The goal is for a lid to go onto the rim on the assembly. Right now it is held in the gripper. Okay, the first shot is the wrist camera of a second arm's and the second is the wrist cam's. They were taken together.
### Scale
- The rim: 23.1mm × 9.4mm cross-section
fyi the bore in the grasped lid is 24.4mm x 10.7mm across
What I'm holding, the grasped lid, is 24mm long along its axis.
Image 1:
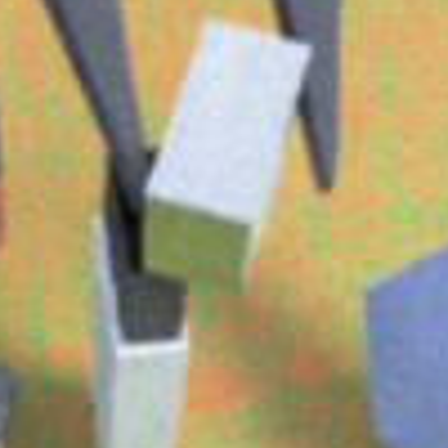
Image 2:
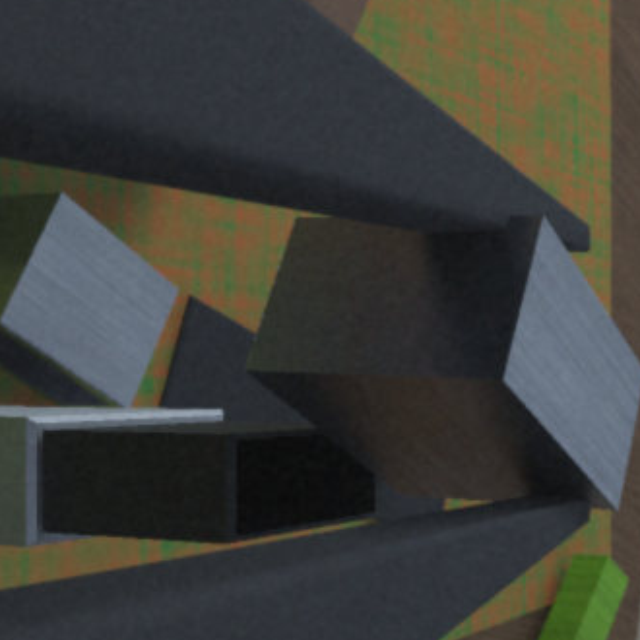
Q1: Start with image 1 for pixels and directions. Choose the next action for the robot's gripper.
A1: Tilt the lid's rear end 3.8° away from the camera, pivoting on its leading end. Twist it 26.2° counterclockwise, as seen from its rear end. Move the lid 11 mm left and 1 mm towards the camera. Then push it straight on.
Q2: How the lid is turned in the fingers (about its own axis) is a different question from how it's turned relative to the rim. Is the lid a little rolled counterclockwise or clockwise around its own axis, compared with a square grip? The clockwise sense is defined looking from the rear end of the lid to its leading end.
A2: Clockwise
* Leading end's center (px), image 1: (218, 201)
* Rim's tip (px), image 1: (146, 213)
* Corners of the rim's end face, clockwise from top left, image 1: (105, 152), (165, 145), (189, 276), (127, 283)
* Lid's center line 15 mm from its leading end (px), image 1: (225, 151)
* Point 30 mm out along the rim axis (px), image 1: (156, 97)
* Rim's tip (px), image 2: (311, 478)
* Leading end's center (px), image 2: (349, 366)
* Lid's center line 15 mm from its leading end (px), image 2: (493, 371)
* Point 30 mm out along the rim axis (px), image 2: (600, 490)
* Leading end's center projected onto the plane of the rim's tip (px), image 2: (320, 366)
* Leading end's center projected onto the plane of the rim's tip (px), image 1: (216, 212)
